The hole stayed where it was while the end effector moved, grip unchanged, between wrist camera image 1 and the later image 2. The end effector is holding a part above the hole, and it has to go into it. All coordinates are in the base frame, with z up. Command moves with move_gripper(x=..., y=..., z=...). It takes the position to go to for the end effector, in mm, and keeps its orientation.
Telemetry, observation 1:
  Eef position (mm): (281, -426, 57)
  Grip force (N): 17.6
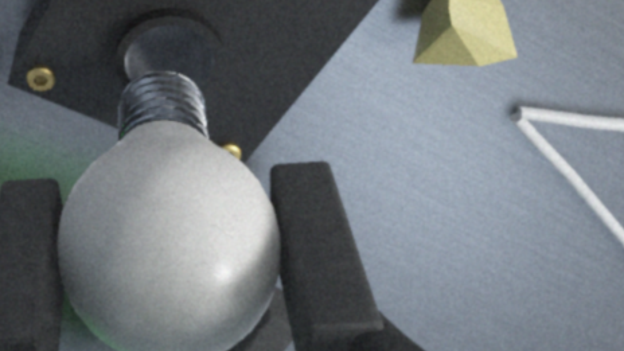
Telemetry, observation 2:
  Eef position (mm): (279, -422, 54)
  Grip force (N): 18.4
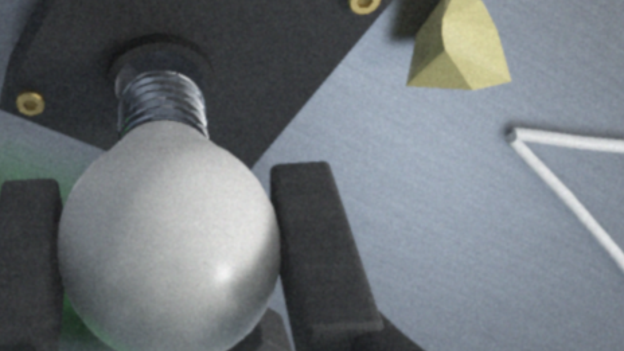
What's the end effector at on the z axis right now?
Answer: 54 mm
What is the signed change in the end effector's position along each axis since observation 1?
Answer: (-2, 4, -3)
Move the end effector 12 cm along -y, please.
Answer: move_gripper(x=279, y=-542, z=54)
